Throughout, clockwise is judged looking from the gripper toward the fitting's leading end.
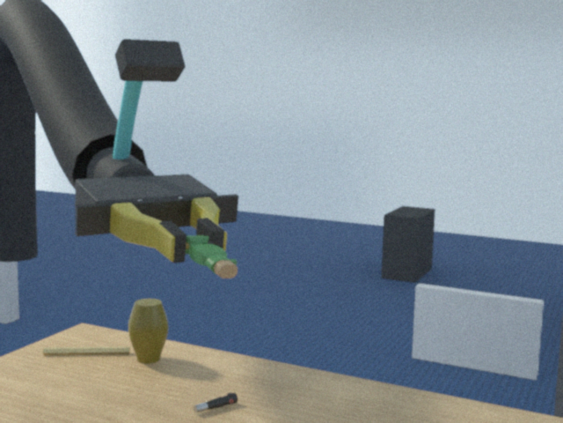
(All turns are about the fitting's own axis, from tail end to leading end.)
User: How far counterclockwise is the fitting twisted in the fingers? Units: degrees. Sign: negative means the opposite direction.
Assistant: +6
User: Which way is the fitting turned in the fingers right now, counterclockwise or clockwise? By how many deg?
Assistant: Counterclockwise, 6°
